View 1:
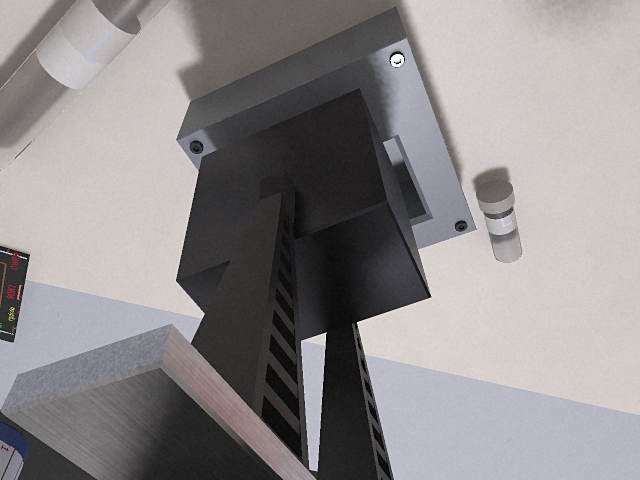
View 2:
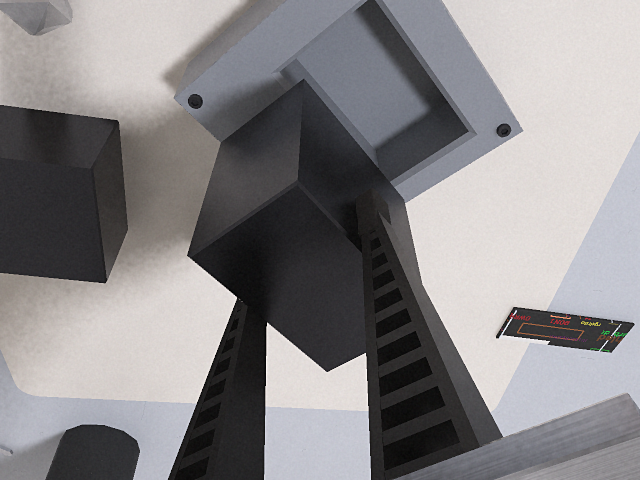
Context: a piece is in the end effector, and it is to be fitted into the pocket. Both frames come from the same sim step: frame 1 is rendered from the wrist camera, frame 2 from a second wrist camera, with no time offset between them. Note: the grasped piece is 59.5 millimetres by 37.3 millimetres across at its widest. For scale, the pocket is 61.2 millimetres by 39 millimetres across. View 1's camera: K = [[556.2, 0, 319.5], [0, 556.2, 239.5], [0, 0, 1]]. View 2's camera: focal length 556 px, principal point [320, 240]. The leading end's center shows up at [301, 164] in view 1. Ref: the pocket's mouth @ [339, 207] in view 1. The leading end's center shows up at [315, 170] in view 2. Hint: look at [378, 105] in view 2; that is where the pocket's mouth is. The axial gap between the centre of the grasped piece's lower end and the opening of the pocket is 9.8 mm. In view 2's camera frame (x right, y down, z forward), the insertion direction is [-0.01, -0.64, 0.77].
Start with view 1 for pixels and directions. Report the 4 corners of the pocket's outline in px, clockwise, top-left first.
[249, 198], [394, 140], [427, 216], [293, 263]
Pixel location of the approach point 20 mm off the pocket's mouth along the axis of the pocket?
[341, 239]
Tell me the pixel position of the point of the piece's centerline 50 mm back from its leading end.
[305, 257]
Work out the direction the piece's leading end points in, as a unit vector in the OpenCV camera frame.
[-0.05, -0.64, 0.77]
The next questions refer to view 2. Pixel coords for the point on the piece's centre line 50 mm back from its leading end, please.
[314, 258]
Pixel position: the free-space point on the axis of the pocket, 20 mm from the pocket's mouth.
[383, 133]
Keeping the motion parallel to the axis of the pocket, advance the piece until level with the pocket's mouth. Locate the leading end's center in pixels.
[315, 156]
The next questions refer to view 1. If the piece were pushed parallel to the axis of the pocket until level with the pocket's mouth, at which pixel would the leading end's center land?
[301, 150]
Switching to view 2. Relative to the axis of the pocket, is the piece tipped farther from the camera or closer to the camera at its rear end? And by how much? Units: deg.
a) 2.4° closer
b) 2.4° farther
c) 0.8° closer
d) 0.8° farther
a
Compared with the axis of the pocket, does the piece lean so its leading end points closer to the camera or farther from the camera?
farther
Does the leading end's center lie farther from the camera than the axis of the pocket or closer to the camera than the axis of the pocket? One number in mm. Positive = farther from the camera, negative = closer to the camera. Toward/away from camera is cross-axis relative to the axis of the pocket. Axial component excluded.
18
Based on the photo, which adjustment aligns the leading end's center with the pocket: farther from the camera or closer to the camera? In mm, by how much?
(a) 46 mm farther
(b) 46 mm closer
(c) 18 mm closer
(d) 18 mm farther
c
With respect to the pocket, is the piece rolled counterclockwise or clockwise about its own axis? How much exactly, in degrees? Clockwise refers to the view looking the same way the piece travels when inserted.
clockwise, 0.8°
